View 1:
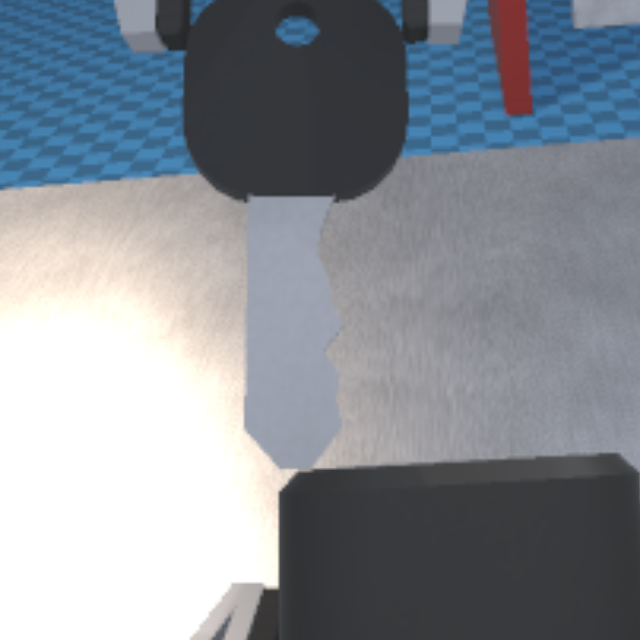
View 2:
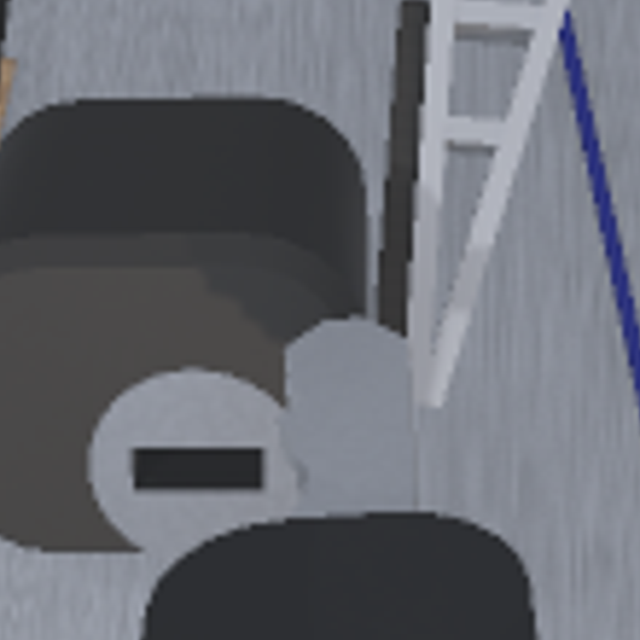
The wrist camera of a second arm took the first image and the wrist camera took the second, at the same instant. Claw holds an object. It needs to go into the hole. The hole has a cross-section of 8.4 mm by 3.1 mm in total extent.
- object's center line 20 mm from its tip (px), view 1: (296, 209)

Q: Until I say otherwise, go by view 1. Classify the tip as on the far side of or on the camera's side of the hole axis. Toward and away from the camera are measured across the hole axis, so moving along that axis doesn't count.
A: camera's side

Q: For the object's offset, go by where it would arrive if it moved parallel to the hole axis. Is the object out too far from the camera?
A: No
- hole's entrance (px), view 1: (418, 463)

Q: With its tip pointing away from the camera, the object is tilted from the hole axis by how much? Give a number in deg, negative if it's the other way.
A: +1
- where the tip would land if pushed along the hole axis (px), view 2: (345, 335)
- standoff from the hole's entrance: 0.2 mm

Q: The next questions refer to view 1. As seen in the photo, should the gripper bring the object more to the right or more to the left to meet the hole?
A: It should bring it more to the right.
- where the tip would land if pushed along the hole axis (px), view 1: (296, 471)
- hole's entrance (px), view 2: (198, 468)
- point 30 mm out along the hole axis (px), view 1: (405, 123)

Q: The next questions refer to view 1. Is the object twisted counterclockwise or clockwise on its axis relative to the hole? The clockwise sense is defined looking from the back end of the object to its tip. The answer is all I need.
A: counterclockwise
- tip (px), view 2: (345, 337)
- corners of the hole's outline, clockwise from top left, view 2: (130, 447), (264, 446), (266, 490), (133, 490)
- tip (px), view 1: (295, 468)
